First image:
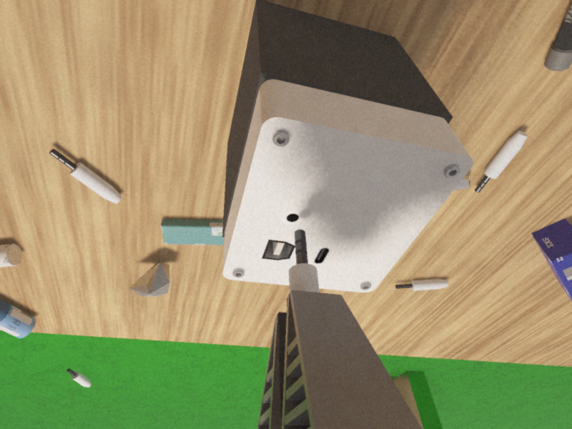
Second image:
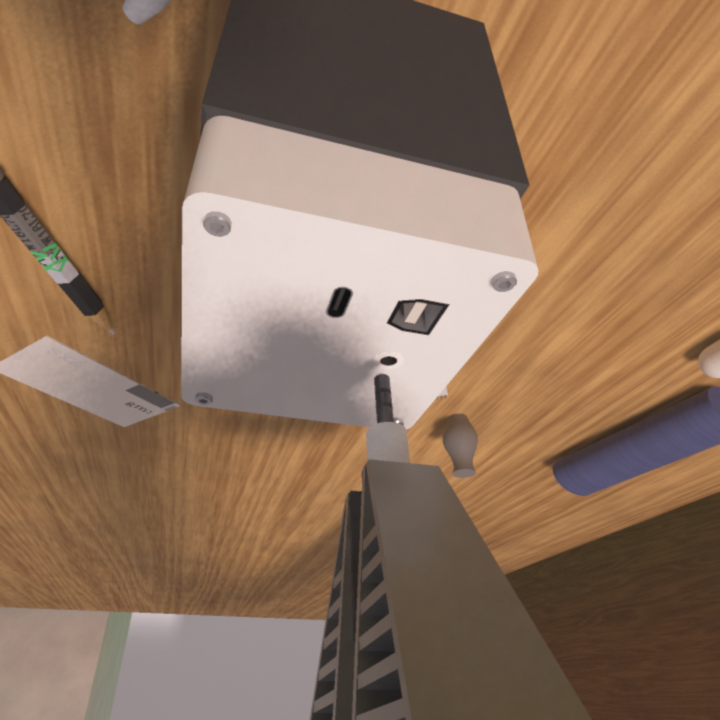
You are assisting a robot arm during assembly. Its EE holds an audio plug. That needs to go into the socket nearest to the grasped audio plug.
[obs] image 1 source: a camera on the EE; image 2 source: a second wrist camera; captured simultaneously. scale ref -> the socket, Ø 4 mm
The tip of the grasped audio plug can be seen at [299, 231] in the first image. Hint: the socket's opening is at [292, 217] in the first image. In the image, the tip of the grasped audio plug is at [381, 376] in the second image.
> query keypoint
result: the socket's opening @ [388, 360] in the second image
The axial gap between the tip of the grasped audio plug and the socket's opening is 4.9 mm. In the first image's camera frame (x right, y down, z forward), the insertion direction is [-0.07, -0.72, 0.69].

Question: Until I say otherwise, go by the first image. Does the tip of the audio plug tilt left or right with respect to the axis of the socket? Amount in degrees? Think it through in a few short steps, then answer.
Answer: Tip at [299, 231]
10 mm back along its center line: [301, 259]
If it were straight, that would be at [303, 257]
The difference has a component of 1.5 px left
At about 3.45 px/mm, that's 1.5 / 3.45 = 0.4 mm
Its tail end leans asin(0.4 / 10) = 2° that way, so its tip points right
Answer: 2° right

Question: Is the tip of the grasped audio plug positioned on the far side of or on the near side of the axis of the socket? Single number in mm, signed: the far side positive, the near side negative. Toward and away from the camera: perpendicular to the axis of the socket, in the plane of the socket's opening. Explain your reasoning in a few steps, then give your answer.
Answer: The first image: tip at [299, 231], socket at [292, 217]
The second image: tip at [381, 376], socket at [388, 360]
Let g be the gap along the axis, d the offset away from the first image's camera, and s the offset to the right in the first image
s ≈ 1.6 mm
In the first image it looks 4.4 mm out along the axis: 0.73 g + 0.69 d - 0.01 s = 4.4
In the second image it looks 3.4 mm out along the axis: 0.84 g - 0.55 d + 0.02 s = 3.4
Solving: g = 4.8 mm, d = 1.3 mm
Answer: 1.3

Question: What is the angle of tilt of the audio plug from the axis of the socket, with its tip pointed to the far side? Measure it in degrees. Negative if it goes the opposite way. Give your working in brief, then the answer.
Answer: If it were straight, the audio plug would be seen about 49° from end-on
It's seen about 54° from end-on
Its tail end leans 54 - 49 = 5° to the far side, so its tip points to the near side
Answer: -5

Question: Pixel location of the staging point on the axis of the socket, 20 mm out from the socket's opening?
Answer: [298, 269]

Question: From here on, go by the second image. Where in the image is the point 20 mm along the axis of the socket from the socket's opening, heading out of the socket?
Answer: [392, 443]

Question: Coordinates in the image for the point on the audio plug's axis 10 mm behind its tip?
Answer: [384, 415]

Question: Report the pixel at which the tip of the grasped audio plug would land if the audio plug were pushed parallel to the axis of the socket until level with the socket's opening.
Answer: [381, 358]

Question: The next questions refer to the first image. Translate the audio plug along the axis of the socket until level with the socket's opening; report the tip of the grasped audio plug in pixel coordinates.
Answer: [298, 219]

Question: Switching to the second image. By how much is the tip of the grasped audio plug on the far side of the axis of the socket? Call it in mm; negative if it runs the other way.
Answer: -1.3

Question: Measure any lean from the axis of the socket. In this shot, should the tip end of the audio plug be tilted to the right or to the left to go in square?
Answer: It should be tilted to the right.

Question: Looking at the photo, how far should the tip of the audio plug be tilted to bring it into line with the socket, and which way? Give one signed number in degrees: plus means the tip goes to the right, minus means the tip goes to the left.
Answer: 2°

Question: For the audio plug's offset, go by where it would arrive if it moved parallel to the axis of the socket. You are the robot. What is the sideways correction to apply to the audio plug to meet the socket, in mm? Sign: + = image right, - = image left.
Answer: +1.7 mm

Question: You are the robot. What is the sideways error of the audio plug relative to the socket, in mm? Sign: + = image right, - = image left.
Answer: -1.7 mm
